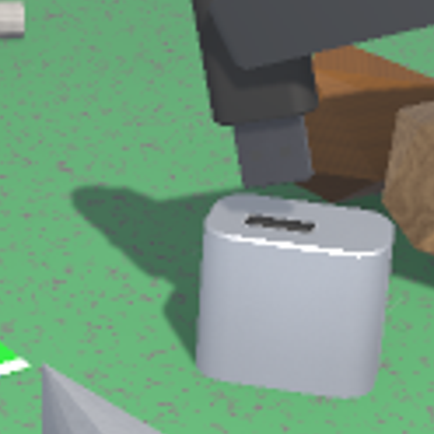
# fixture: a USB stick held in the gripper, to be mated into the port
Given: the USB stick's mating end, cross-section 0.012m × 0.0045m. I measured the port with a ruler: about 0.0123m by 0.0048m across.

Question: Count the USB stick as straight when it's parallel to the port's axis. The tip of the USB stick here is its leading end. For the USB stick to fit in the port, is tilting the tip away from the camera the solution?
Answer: Yes

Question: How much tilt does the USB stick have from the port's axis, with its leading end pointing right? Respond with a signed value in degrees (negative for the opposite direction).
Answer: +14

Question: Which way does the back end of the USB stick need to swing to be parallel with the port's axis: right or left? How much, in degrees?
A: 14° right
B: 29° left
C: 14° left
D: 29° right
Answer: A

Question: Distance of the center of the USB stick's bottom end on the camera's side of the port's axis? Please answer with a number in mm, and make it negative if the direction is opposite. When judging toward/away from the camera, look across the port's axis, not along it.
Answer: 0.0

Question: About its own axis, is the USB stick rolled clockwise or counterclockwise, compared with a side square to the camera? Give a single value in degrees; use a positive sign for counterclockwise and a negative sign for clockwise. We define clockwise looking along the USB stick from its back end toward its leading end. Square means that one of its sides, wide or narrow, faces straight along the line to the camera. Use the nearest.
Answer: -11
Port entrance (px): (280, 223)
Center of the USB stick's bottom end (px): (278, 181)
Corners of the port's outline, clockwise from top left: (248, 214), (316, 223), (312, 233), (243, 224)
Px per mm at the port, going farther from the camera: 2.2
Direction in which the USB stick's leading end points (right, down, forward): [0.16, 0.96, 0.25]
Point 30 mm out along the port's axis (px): (293, 63)
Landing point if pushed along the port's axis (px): (274, 223)
